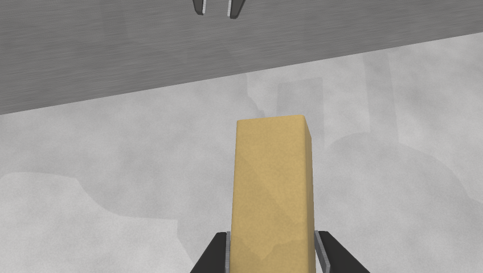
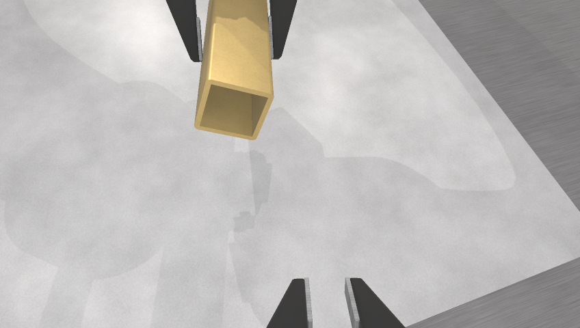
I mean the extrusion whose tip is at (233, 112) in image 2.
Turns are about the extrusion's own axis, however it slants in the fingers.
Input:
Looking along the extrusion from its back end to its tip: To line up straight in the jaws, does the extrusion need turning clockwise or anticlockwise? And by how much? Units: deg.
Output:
17° clockwise
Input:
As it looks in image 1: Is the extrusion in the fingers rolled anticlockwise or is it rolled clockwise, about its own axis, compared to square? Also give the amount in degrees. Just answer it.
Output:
17° anticlockwise
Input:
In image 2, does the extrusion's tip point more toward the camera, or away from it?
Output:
toward
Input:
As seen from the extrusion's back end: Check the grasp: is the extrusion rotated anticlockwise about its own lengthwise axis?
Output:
yes
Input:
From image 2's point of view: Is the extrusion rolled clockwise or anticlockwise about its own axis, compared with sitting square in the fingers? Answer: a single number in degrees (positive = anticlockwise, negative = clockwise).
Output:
-17
